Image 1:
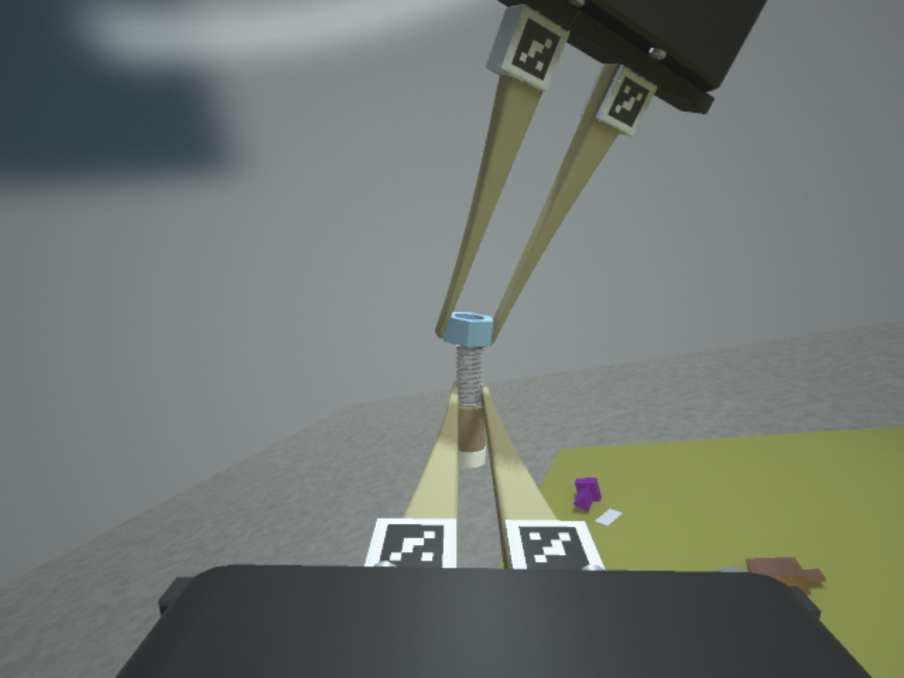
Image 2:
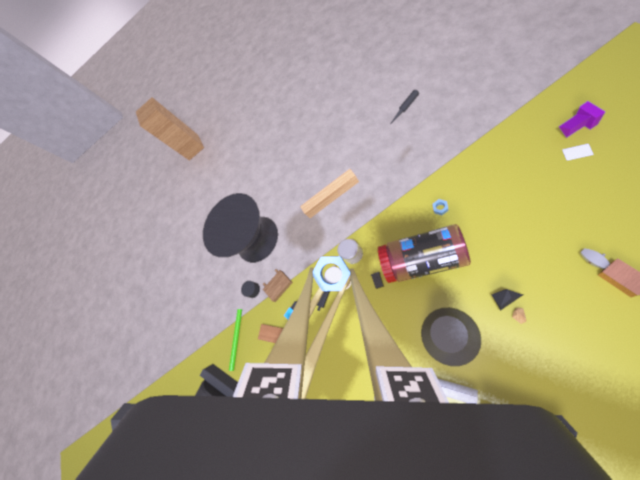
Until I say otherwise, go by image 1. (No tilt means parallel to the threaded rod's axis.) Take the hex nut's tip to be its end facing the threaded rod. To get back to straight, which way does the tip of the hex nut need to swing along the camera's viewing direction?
Toward the camera
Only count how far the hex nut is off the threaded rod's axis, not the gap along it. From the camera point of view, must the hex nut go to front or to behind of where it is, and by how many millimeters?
To front, 1.7 mm
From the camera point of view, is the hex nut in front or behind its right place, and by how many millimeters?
Behind, 1.7 mm
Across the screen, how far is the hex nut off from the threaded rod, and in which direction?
1.6 mm to the left
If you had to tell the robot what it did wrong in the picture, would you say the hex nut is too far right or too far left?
I'd say it's too far left.
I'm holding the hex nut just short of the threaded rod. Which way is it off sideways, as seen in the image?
Left.
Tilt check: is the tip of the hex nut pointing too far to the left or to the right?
left
